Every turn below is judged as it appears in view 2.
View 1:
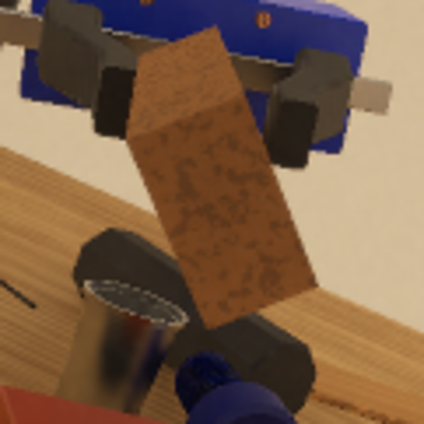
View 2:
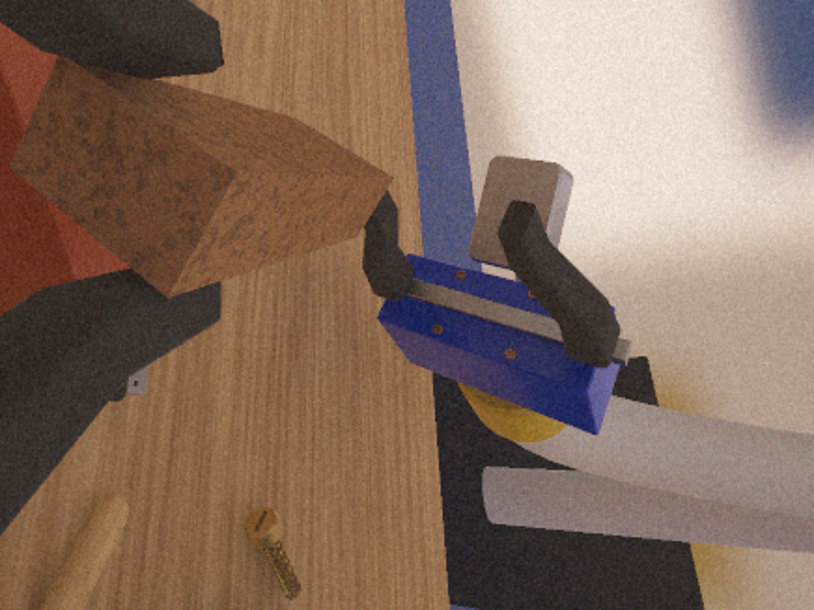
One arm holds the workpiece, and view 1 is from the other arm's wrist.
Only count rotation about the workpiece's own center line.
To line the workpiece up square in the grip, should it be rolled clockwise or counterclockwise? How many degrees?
31.9 degrees counterclockwise

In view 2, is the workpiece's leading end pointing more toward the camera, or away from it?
away

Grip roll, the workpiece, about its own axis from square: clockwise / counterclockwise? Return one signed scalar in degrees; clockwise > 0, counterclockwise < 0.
31.9
